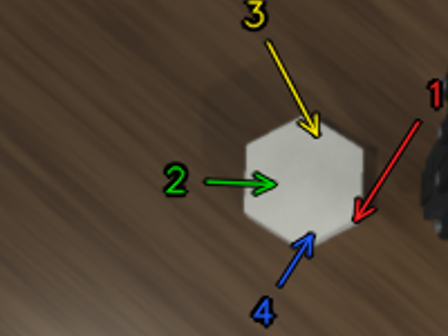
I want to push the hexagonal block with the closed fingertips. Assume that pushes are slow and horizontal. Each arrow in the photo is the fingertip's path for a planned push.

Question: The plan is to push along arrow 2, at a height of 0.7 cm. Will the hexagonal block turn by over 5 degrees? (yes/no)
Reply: no
